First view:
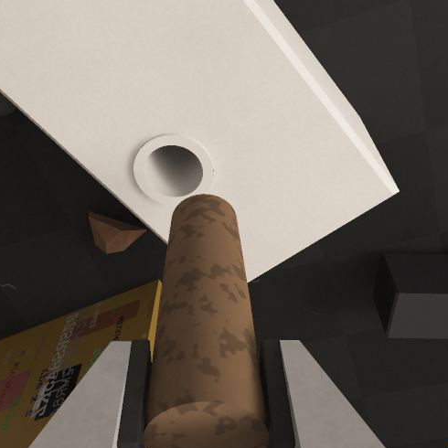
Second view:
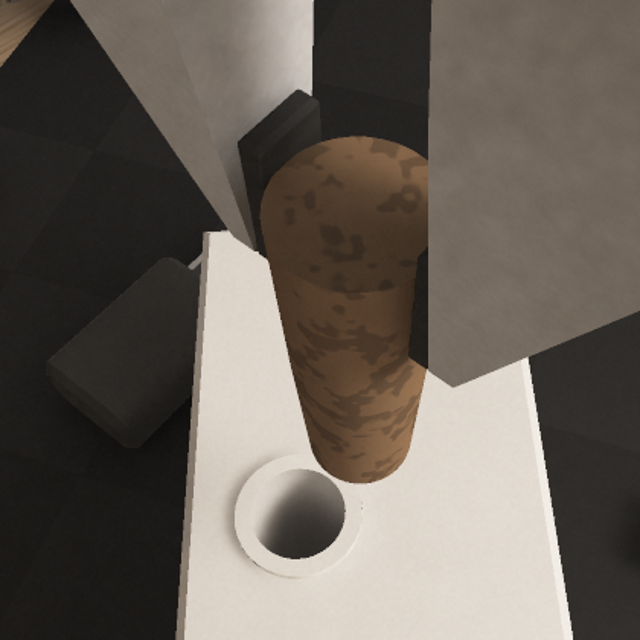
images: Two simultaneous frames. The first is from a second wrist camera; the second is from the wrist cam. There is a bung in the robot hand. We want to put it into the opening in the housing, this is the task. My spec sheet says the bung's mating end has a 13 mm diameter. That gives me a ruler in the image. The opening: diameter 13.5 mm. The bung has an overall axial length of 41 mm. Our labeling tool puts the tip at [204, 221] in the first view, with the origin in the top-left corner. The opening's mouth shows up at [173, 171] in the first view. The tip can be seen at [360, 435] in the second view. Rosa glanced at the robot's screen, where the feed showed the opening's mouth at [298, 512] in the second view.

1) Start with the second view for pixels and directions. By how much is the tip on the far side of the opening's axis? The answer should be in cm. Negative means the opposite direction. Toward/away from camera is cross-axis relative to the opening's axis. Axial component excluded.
-0.28
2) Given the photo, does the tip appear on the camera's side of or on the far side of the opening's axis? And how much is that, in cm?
Camera's side, 0.28 cm
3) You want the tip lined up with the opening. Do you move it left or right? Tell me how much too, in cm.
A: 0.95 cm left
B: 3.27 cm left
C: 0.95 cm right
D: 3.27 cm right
A
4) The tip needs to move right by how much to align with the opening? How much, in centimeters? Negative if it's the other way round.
-0.95
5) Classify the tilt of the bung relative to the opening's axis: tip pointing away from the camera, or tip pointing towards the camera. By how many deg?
Away, 2.8 degrees
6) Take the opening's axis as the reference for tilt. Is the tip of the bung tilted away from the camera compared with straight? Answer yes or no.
yes
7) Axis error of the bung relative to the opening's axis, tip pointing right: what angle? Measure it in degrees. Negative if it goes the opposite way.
-1.2
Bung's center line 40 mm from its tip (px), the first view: [205, 431]
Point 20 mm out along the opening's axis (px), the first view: [163, 221]
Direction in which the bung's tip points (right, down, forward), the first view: [-0.01, -0.55, 0.84]
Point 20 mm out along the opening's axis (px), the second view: [281, 455]
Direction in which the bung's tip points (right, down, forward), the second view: [0.00, 0.46, 0.89]
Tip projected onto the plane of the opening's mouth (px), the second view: [367, 518]
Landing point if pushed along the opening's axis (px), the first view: [209, 151]
